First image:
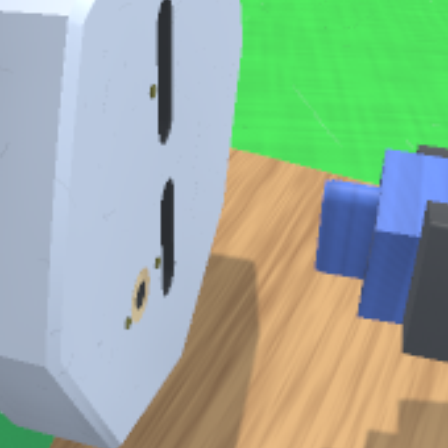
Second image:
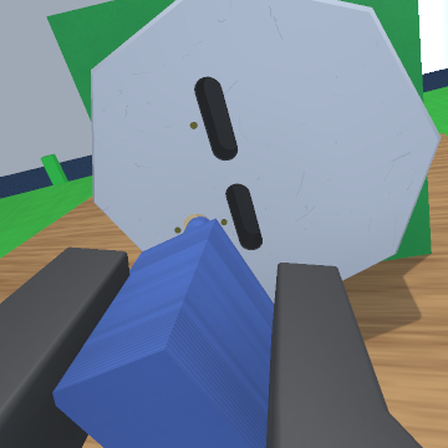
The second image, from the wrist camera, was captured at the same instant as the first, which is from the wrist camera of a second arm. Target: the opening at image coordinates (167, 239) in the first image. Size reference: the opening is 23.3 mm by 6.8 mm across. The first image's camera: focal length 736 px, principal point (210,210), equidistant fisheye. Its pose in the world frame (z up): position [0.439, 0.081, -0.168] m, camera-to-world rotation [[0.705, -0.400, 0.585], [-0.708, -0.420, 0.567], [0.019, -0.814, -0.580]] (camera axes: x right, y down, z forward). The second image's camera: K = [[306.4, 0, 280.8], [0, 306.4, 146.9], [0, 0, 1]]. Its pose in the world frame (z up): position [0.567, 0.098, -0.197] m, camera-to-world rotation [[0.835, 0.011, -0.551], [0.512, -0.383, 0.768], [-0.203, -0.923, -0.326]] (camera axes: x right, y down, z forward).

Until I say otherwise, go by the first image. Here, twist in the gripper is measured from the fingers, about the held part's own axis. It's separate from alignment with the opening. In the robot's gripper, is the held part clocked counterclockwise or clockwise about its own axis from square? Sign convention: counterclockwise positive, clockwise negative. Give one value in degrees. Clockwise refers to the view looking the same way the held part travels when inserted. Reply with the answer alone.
32
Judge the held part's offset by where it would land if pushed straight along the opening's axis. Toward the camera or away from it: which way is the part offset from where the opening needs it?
Toward
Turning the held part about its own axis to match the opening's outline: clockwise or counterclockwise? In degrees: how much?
16 degrees clockwise
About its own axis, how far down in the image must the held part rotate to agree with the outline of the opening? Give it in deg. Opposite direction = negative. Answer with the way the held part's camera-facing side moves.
-16
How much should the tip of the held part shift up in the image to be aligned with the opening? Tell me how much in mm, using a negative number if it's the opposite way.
-6.2
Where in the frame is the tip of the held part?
(320,227)
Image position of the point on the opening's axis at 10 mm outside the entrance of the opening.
(224,249)
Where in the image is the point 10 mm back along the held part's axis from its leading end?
(381,237)
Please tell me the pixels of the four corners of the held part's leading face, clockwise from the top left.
(326,175), (318,252), (314,274), (322,198)
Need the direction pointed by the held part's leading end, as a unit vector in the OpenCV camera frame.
[-0.97, -0.16, 0.19]
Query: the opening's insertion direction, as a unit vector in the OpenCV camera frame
[-0.97, -0.16, 0.19]
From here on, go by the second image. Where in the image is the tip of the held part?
(220,253)
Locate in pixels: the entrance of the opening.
(244,218)
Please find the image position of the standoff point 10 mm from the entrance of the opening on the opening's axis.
(240,238)
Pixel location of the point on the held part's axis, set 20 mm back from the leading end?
(195,336)
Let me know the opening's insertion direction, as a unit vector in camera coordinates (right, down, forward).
[0.02, -0.34, 0.94]
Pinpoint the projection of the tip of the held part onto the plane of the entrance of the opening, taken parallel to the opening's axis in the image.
(238,196)
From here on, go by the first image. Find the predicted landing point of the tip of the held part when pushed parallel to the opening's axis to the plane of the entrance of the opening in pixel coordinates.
(167,202)
